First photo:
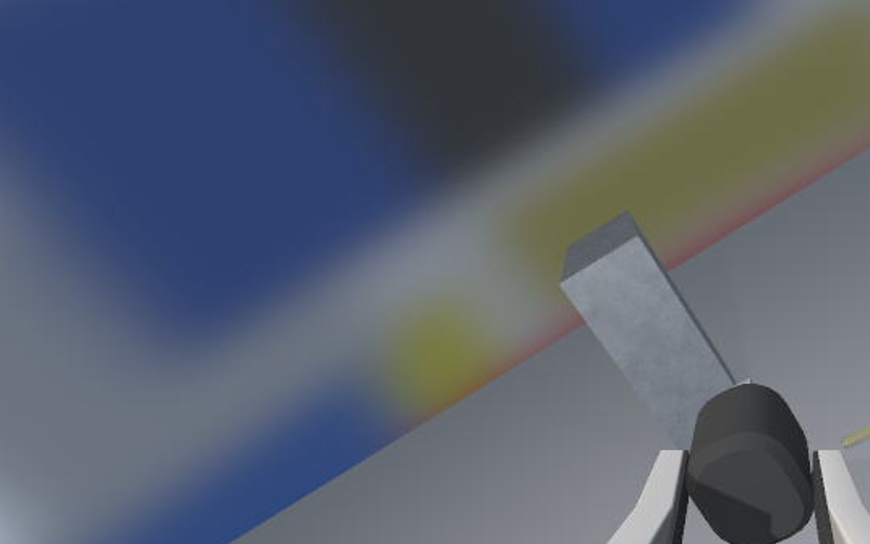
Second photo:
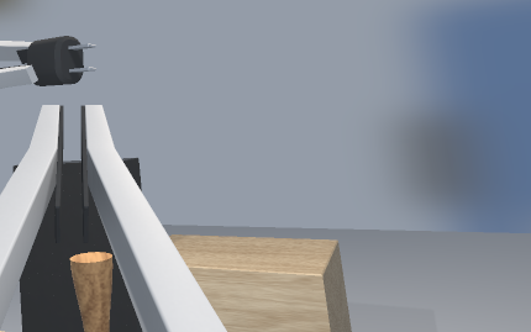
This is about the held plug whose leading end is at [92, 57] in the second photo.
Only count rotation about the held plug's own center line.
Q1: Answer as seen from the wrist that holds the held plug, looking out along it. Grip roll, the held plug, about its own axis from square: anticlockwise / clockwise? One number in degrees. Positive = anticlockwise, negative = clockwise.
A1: +29
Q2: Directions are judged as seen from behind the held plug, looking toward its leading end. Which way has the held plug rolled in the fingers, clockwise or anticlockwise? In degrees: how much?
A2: 29° anticlockwise
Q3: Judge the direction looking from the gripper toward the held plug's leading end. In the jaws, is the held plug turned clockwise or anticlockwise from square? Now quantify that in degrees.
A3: 29° anticlockwise
